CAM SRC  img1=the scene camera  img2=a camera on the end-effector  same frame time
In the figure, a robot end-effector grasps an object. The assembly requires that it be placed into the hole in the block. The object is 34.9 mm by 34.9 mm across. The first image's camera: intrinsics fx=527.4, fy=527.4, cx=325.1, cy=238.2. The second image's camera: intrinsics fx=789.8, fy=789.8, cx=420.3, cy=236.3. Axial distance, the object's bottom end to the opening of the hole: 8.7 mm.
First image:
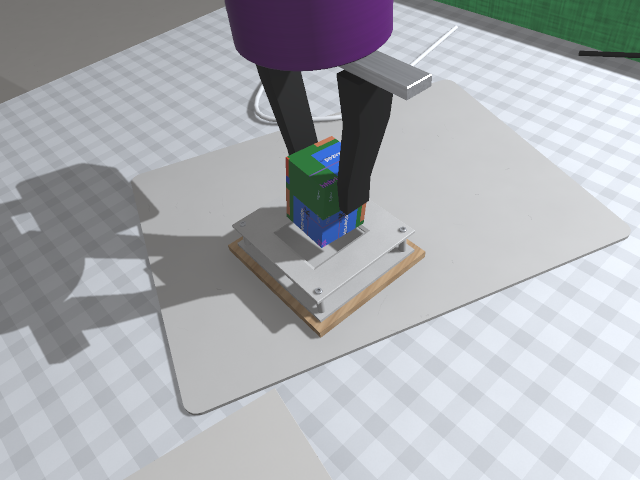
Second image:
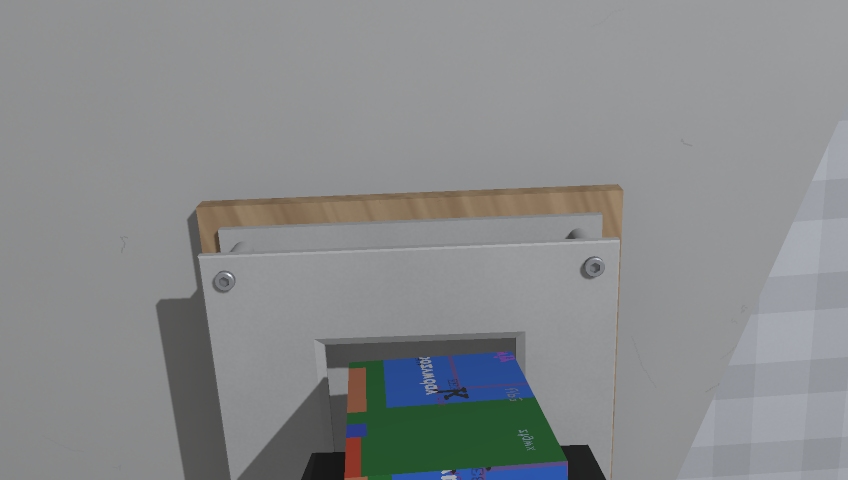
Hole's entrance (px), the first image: [318, 231]
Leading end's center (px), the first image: [324, 219]
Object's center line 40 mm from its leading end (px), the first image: [327, 170]
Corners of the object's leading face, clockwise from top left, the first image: [286, 216], [328, 194], [363, 223], [321, 248]
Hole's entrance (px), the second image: [424, 427]
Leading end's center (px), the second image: [434, 431]
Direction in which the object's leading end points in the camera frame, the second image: [-0.07, -0.22, 0.97]
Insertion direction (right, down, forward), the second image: [0.01, -0.33, 0.95]
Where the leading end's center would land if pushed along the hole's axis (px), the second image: [433, 410]
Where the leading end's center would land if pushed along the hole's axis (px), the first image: [326, 229]
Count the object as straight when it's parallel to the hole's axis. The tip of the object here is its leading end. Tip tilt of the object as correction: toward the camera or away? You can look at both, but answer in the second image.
As correction, the tip should be tilted 6.0° toward the camera.
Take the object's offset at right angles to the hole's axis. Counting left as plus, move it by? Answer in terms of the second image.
2.3 mm
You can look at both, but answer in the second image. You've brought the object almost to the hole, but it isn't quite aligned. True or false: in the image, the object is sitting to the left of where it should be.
False
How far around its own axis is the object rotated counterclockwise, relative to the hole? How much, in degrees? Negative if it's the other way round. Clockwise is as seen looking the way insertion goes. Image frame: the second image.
-0.3
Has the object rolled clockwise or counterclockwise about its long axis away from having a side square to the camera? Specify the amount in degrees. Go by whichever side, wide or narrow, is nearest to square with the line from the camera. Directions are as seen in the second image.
Clockwise, 7.9°
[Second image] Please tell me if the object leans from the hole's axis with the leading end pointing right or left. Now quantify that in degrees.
Left, 4.7°
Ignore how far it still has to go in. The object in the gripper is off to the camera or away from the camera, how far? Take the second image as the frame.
To the camera, 4.4 mm.
